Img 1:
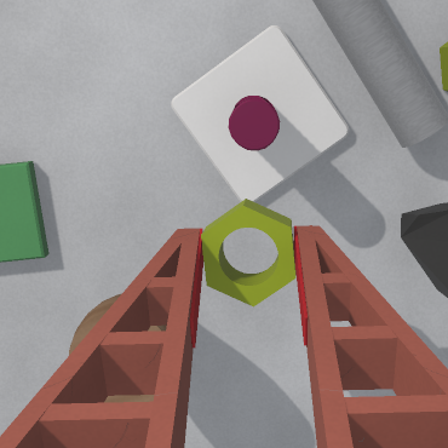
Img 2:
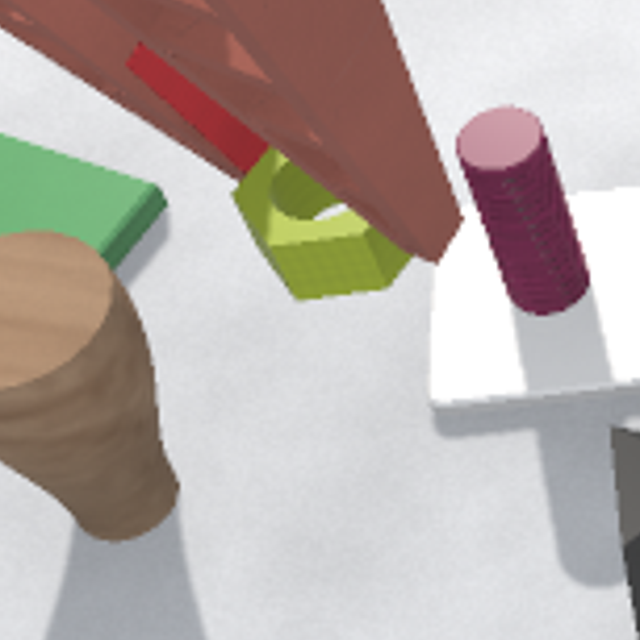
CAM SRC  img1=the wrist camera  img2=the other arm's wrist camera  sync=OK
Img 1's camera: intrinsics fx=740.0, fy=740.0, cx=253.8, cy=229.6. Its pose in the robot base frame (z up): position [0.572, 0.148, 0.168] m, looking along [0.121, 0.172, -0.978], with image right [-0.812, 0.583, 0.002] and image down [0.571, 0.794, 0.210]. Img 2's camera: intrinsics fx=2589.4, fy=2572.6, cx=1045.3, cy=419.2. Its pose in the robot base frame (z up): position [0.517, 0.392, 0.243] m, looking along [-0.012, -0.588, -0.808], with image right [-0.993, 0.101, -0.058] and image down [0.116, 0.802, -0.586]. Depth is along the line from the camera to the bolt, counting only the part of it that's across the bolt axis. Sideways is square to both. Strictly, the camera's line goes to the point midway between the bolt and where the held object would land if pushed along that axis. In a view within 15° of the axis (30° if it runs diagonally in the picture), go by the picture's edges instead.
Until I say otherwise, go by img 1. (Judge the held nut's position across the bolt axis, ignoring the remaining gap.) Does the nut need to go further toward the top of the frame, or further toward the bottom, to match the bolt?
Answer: Further toward the top
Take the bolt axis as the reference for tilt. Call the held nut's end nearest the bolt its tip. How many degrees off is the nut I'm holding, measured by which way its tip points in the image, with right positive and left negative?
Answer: 3°
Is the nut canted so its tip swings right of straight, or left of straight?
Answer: Right
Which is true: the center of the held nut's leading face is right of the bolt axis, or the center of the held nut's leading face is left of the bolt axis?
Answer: left
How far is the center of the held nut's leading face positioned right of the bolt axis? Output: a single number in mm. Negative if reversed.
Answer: -0.7
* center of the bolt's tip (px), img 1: (254, 125)
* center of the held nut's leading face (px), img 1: (251, 246)
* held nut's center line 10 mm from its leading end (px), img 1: (248, 256)
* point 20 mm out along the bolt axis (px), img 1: (254, 132)
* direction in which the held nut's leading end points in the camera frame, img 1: [0.05, -0.19, 0.98]
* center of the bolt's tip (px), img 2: (499, 137)
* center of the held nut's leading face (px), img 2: (348, 238)
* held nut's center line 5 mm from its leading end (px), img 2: (336, 210)
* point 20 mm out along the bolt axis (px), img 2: (461, 28)
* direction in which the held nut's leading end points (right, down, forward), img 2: [0.10, 0.62, 0.78]
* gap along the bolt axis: 7.6 mm
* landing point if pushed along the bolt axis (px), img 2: (365, 277)
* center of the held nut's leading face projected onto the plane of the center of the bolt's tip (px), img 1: (251, 239)
